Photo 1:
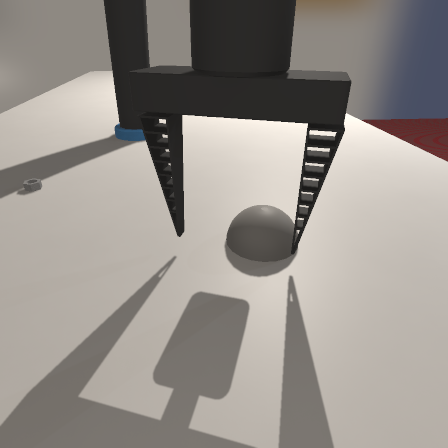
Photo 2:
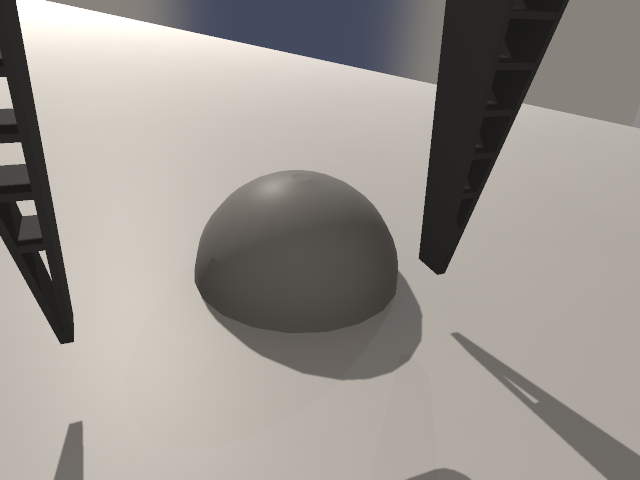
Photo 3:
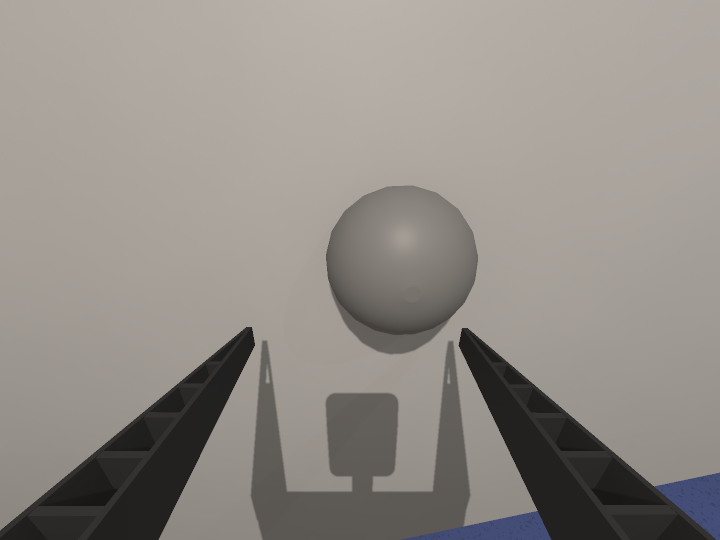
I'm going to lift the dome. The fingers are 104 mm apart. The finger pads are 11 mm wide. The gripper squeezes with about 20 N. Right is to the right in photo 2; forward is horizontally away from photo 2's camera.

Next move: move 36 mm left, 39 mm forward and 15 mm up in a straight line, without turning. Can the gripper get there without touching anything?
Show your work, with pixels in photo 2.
Path of the gripper's tip: (273, 293) to (176, 187)
Height above the table: 16 mm to 31 mm
After 16 mm, a finger hits the dome at (384, 229).
Answer: No
